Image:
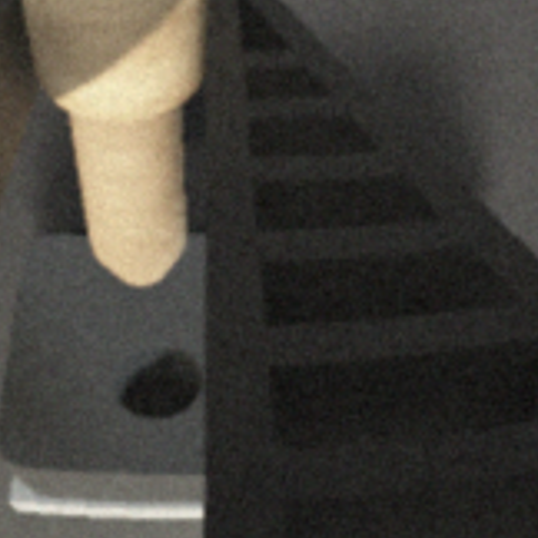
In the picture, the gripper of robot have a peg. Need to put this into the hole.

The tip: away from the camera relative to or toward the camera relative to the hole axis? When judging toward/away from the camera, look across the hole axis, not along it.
Away
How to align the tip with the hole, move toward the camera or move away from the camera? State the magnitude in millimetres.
Toward, 7.1 mm
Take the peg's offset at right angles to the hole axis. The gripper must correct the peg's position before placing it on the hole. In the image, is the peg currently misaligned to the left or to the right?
To the right
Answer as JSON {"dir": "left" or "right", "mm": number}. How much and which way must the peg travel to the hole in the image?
{"dir": "left", "mm": 2.8}
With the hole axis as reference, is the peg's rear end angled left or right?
Right
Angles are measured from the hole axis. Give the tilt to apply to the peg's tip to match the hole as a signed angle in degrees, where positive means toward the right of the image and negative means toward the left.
+4°
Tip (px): (140, 263)
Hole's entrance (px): (157, 381)
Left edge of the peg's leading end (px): (115, 268)
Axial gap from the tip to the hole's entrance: 26.4 mm
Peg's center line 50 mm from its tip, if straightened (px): (78, 19)
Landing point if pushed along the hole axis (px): (163, 340)
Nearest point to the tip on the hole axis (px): (133, 309)
